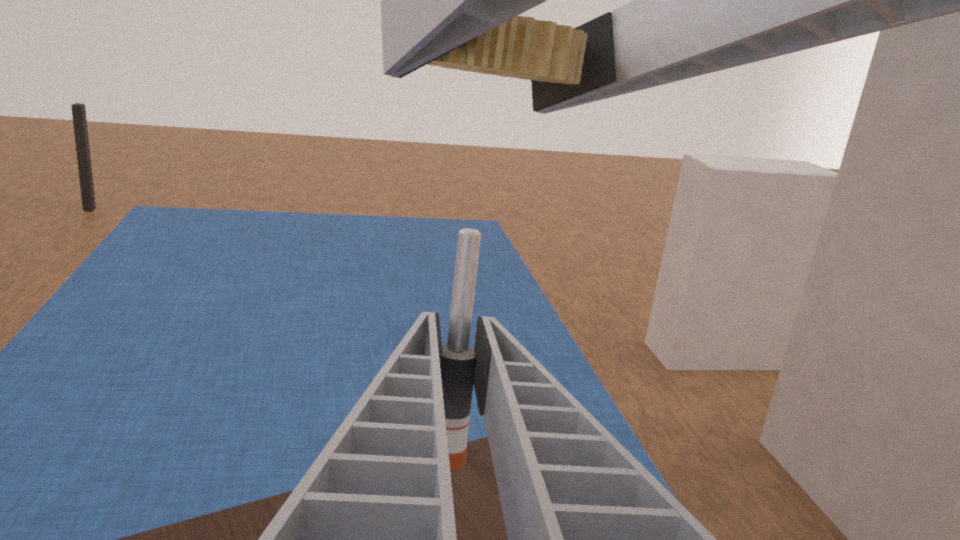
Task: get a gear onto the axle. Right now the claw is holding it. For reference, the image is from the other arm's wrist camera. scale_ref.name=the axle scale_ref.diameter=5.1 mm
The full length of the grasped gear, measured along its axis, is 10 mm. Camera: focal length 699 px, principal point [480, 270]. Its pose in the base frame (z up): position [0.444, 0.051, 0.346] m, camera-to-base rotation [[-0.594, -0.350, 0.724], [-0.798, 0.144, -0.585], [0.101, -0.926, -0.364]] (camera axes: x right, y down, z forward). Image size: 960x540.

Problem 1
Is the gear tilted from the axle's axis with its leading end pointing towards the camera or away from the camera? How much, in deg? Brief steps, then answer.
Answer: Leading end at [489, 71]
10 mm back along its center line: [496, 22]
If it were straight, that would be at [494, 21]
The difference has a component of 0.0 px towards the camera
At about 0.53 px/mm, that's 0.0 / 0.53 = 0.0 mm
Its tail end leans asin(0.0 / 10) = 0° that way
=> 0°

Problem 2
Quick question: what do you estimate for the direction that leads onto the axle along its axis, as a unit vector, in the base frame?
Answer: [-0.10, 0.09, -0.99]

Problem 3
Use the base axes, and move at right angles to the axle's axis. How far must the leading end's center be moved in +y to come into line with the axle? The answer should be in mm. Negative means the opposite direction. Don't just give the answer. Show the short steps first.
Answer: Move right ≈ -0.4 mm, along [-0.61, -0.79, -0.01]
Move away from the camera ≈ 3.5 mm, along [0.78, -0.61, -0.13]
y: -0.4 × -0.79 + 3.5 × -0.61 = -1.8 mm
=> -1.8

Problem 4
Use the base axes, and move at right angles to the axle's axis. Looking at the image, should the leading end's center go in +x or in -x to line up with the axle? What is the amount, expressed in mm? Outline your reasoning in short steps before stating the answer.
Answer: Move right ≈ -0.4 mm, along [-0.61, -0.79, -0.01]
Move away from the camera ≈ 3.5 mm, along [0.78, -0.61, -0.13]
x: -0.4 × -0.61 + 3.5 × 0.78 = 3.0 mm
=> 3.0 mm +x

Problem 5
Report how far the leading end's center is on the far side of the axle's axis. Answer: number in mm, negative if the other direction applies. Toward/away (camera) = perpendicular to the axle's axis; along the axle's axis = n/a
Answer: -3.5

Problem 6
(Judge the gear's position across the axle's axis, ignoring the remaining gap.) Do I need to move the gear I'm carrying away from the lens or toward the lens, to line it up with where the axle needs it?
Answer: I need to move it away from the lens.

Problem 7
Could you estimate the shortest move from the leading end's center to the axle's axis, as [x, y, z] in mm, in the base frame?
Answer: [3.0, -1.8, -0.5]
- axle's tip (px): [470, 230]
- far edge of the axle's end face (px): [470, 228]
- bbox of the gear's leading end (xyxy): [409, 59, 569, 83]
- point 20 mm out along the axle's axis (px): [479, 141]
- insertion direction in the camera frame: [-0.11, 0.97, 0.24]
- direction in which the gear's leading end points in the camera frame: [-0.14, 0.96, 0.24]
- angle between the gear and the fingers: 69°
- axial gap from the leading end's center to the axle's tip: 34.9 mm
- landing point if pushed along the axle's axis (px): [471, 233]
